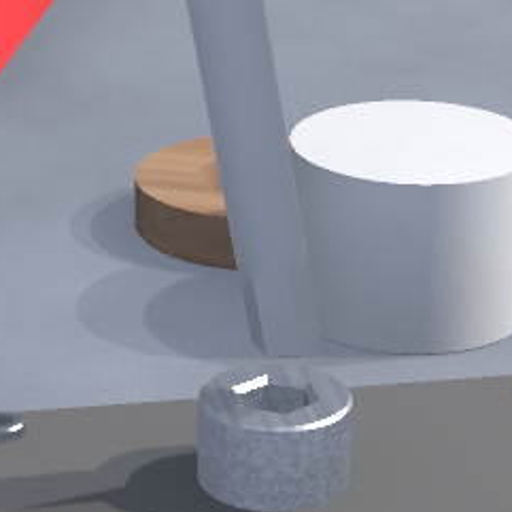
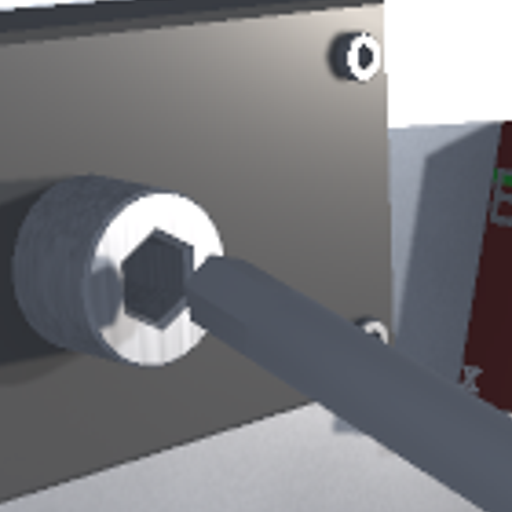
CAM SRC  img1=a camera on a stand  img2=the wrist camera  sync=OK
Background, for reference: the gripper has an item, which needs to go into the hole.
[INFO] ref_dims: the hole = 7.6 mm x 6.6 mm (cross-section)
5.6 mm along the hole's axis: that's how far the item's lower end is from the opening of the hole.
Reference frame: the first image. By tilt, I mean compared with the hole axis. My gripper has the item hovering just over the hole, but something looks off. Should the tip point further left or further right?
Further left.

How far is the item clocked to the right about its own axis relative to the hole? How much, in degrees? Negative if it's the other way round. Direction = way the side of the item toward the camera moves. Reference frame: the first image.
13.8

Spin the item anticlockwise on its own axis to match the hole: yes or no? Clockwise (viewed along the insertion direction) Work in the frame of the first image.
no

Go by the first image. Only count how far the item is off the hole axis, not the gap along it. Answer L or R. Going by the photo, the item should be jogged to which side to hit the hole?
L

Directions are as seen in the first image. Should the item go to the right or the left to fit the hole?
It should go to the left.

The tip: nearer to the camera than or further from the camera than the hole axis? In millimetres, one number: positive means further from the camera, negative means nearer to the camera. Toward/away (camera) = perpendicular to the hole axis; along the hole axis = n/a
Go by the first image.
0.2

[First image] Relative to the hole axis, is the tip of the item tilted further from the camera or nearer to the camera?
further

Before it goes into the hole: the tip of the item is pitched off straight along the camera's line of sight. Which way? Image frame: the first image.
Away from the lens
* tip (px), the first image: (286, 342)
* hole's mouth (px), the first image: (275, 394)
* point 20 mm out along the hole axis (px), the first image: (279, 206)
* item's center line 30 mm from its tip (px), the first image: (238, 75)
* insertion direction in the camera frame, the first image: [-0.01, 0.90, 0.44]
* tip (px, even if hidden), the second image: (214, 288)
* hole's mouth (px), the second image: (159, 279)
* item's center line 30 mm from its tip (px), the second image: (429, 421)
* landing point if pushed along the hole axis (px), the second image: (168, 277)
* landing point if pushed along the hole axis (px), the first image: (285, 393)

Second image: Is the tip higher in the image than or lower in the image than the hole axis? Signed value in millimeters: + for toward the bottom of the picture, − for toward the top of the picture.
-0.3
